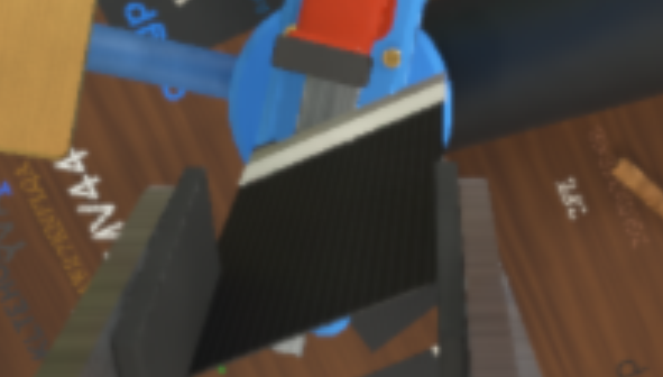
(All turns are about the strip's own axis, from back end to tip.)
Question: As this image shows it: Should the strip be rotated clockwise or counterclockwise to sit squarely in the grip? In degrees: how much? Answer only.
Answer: Clockwise, 23°
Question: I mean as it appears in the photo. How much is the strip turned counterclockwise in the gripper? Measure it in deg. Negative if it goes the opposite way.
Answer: 23
